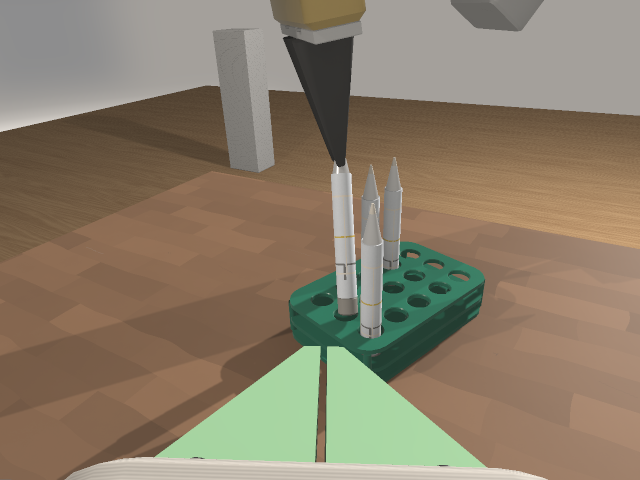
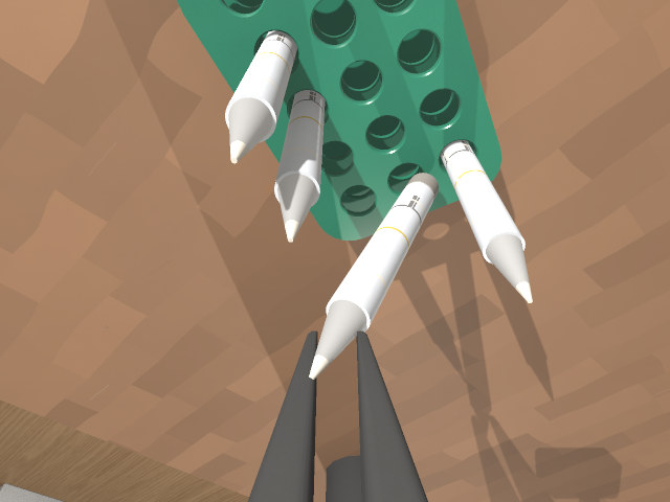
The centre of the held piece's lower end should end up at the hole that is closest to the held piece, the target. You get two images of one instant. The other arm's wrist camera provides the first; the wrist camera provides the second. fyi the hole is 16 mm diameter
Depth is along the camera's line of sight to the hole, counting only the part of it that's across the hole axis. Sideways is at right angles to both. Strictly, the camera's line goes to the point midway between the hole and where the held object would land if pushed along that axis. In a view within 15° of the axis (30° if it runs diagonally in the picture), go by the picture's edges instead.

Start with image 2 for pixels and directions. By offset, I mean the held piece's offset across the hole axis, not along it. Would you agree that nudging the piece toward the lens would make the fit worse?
No

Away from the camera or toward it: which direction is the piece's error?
Away from the camera.

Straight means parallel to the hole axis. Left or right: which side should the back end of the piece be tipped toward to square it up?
Right

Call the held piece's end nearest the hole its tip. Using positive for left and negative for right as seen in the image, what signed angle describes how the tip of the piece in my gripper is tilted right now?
-19.8°

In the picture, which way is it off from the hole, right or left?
right

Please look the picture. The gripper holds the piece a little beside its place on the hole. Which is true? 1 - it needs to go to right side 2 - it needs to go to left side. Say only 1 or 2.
2

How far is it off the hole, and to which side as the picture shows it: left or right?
6.4 mm to the right

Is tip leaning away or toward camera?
away
